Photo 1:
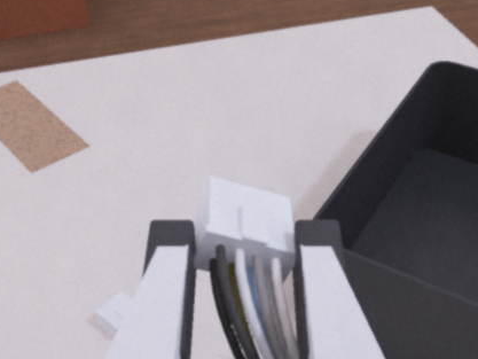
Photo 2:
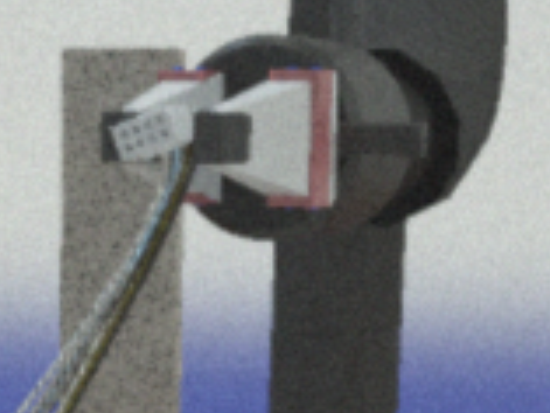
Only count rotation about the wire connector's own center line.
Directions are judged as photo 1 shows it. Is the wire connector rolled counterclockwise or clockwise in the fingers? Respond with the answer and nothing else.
Clockwise
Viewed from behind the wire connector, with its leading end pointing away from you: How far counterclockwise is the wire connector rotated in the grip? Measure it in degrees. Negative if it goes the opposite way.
-21
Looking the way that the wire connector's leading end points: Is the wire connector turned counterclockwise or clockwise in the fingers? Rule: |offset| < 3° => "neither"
Clockwise
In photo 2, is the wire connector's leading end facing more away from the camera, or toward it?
Toward
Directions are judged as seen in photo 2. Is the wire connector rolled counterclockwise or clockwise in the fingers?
Counterclockwise
